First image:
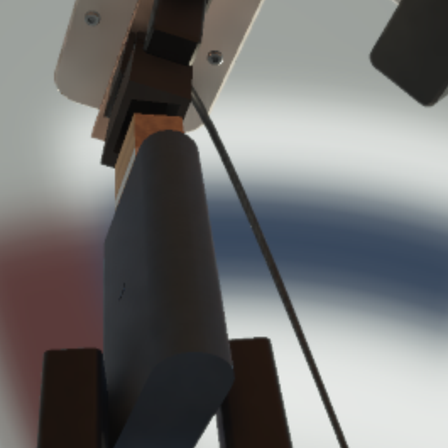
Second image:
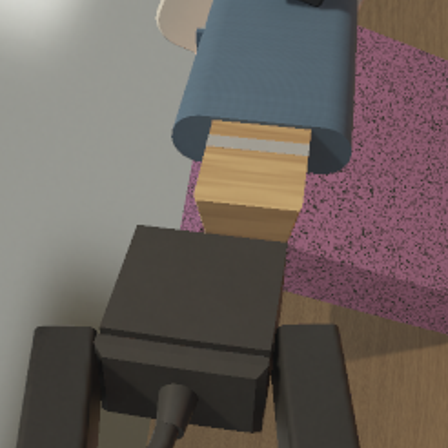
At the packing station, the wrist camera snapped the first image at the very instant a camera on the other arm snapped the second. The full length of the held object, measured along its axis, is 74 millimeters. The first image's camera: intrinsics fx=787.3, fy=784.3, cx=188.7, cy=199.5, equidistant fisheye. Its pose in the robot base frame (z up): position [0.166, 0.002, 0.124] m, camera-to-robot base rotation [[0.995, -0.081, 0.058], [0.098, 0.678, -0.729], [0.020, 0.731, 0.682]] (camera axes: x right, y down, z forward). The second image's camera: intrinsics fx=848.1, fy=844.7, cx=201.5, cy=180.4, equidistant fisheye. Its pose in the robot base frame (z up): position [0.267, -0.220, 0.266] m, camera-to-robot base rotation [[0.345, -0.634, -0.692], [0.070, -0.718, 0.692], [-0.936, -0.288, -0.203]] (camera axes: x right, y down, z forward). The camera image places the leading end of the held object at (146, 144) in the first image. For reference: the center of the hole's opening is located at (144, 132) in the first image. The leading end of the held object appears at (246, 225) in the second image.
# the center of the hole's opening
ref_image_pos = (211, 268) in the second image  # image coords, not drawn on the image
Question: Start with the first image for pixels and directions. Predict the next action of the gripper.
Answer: Swing the held object's tail end 5° left, pivoting on its tip. Shift the held object 0.7 mm left and 3.9 mm away from the camera. Then push it straight in.
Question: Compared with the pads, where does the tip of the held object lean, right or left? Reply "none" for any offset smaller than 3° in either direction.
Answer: none
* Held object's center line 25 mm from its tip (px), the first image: (150, 216)
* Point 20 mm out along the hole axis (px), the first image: (138, 180)
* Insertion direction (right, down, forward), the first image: [0.01, -0.56, 0.83]
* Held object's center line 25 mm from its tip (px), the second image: (263, 131)
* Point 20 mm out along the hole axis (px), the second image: (230, 191)
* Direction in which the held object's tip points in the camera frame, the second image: [-0.17, 0.67, -0.72]
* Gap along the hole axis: 11.7 mm
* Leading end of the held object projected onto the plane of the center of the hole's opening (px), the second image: (235, 272)
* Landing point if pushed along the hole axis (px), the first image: (149, 118)
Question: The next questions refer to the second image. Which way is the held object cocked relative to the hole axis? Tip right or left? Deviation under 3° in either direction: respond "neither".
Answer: neither
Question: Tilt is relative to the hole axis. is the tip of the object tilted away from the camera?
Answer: yes
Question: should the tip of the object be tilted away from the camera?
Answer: no
